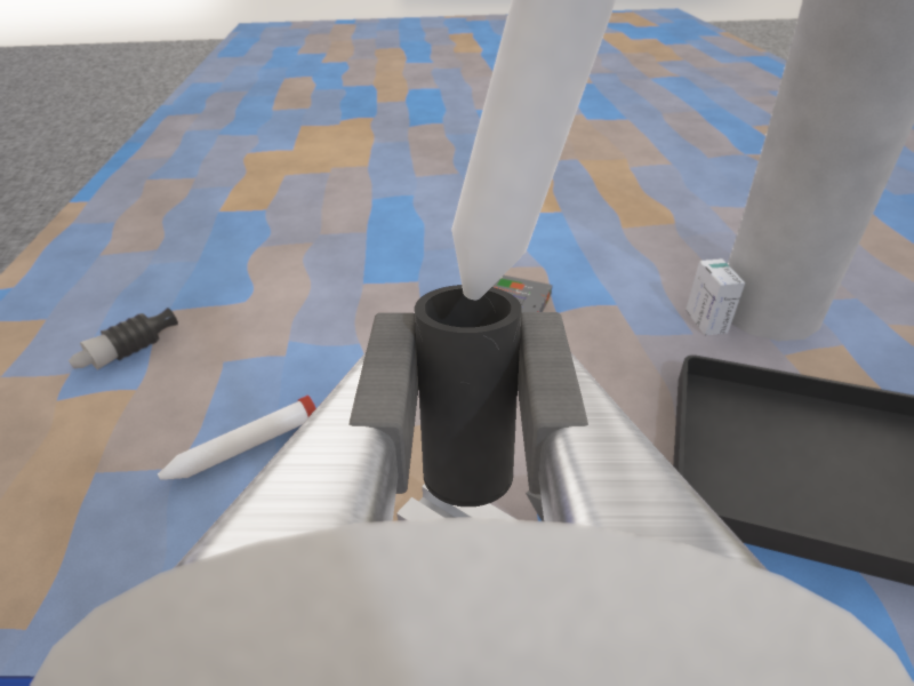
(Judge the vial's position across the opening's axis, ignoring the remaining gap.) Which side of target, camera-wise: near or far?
Near.
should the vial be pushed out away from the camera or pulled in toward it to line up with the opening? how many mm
pushed out away from the camera, 1.6 mm
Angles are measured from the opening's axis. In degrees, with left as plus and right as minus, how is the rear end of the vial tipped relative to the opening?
-14°
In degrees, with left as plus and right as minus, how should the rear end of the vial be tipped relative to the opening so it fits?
+14°
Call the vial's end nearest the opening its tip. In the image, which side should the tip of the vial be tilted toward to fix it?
Right
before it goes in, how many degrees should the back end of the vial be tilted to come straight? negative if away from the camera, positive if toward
-8°
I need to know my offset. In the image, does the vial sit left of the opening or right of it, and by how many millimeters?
Right of it, 0.8 mm
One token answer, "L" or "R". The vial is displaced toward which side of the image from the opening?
R
